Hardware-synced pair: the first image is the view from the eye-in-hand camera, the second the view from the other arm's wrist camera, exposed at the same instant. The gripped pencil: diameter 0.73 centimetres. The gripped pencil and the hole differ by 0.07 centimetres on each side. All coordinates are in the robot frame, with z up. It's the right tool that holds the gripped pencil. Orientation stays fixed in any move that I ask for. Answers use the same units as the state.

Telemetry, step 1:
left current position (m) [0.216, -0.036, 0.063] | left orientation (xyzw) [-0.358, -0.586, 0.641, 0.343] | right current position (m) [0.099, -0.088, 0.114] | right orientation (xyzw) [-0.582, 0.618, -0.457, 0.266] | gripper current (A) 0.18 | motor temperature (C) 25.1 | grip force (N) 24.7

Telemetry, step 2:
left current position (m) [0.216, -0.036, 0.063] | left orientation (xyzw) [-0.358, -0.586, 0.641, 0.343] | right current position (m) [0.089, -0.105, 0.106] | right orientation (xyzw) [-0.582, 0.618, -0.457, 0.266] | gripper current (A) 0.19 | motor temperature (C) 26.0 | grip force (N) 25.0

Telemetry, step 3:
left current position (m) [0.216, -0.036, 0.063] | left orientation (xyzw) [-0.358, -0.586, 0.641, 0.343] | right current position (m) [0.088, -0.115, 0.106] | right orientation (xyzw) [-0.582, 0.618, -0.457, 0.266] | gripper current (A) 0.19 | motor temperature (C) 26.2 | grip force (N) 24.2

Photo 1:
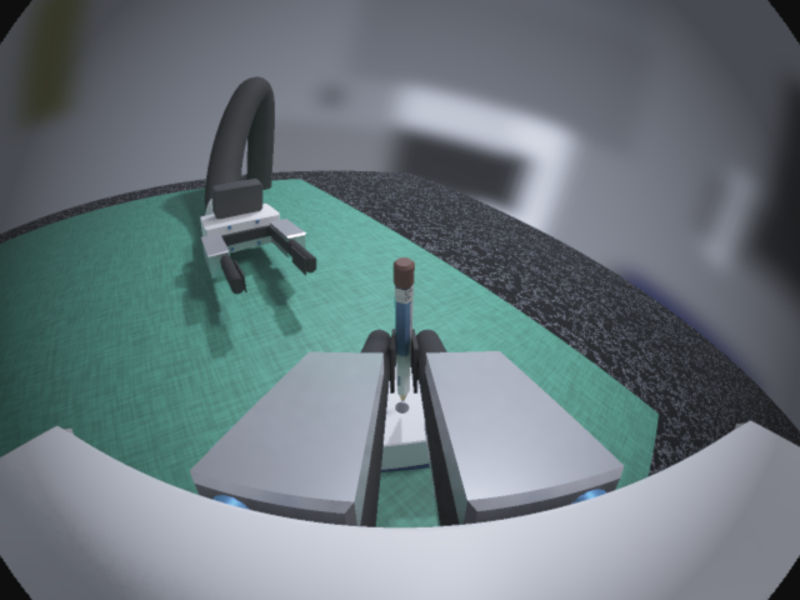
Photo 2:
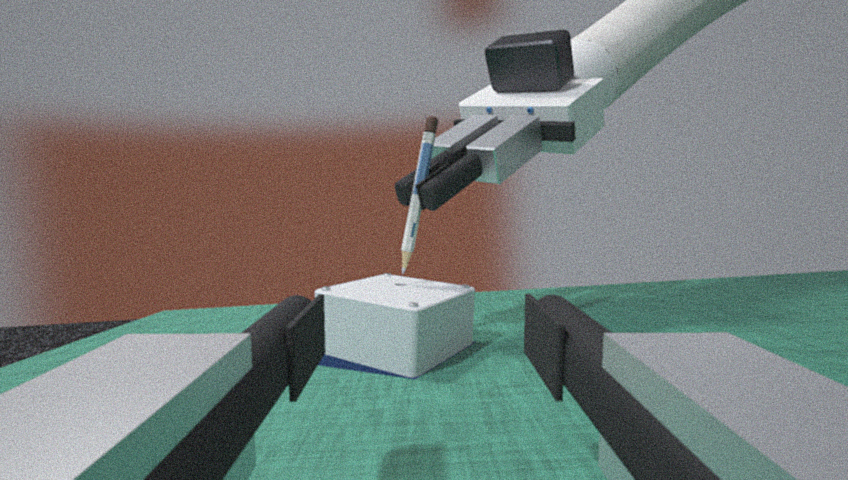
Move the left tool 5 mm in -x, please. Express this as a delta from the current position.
[-0.005, 0.000, 0.000]
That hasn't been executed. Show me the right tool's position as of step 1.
[0.099, -0.088, 0.114]
